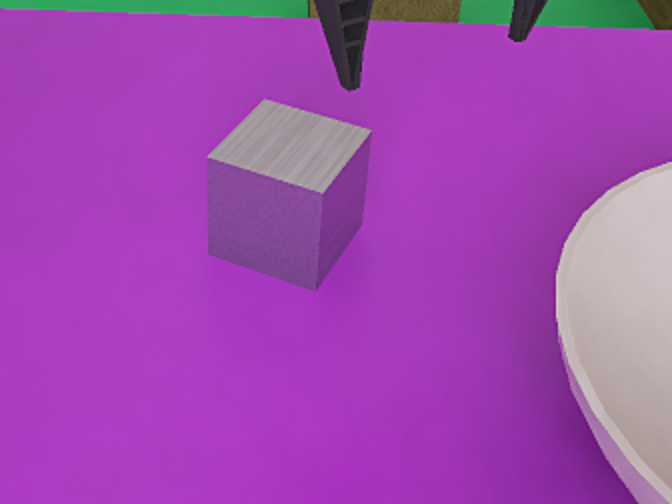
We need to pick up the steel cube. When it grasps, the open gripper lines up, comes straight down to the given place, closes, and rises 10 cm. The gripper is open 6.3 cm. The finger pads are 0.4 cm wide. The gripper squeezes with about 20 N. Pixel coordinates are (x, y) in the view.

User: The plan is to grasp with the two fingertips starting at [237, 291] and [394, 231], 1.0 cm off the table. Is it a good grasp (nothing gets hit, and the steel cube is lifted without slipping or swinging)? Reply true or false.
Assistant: false
